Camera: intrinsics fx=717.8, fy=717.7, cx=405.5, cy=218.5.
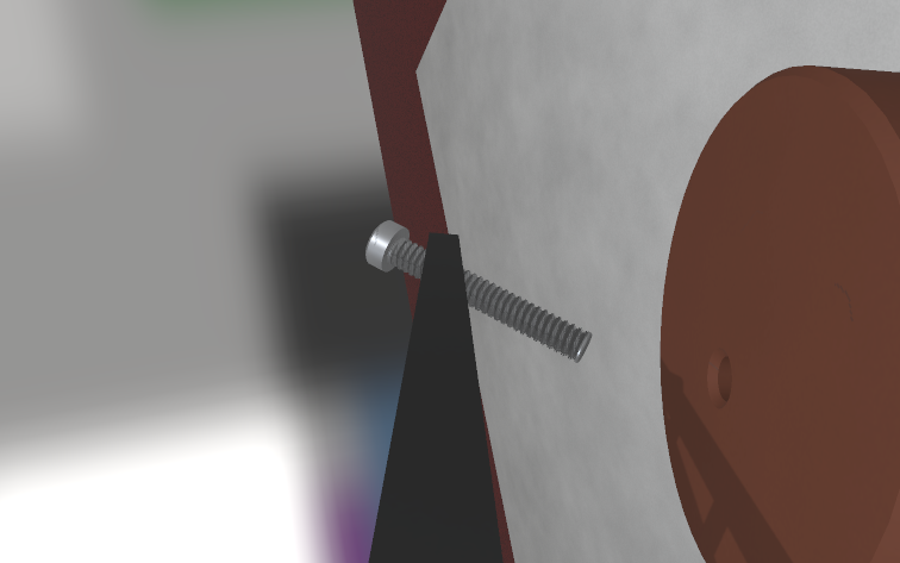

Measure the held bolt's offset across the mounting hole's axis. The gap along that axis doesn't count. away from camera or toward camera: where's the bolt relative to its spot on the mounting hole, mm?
away from camera, 3.3 mm
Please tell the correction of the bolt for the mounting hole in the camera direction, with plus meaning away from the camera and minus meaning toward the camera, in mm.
-3.3 mm
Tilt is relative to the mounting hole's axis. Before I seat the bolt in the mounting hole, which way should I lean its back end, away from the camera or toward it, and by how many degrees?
Toward the camera, by 18 degrees.
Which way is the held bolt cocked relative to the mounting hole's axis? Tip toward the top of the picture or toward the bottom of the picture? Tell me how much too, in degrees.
down, 23 degrees
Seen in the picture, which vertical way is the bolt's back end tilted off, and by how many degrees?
Up, 23°
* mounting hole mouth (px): x=719, y=378
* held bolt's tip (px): x=585, y=348
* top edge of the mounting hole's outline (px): x=719, y=355
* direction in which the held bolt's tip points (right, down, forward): [0.83, 0.41, -0.38]
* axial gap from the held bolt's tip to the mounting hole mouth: 21.2 mm
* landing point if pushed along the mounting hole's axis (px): x=711, y=360
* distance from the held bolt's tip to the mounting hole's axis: 4.3 mm
